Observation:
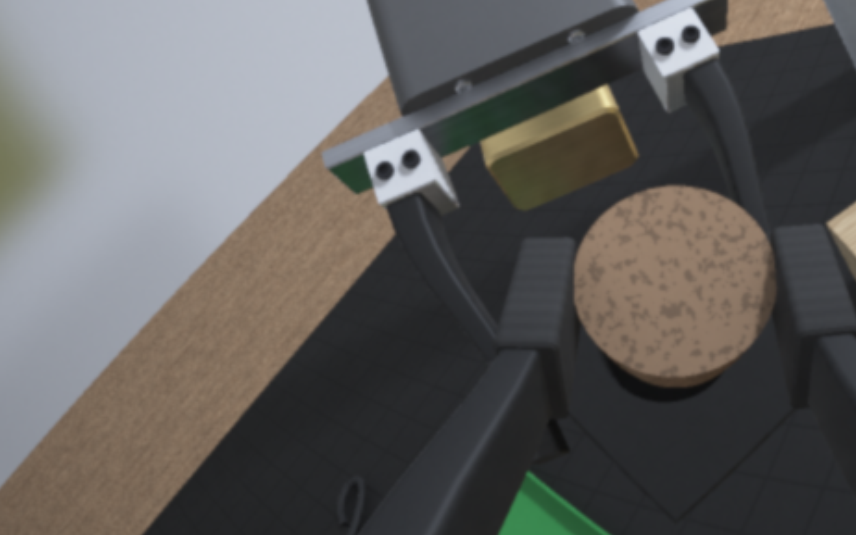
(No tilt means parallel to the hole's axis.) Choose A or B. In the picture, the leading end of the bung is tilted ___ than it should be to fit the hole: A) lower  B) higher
A
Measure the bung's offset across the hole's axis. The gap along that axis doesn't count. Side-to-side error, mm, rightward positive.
2.9 mm
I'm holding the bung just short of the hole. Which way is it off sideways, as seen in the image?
Right.
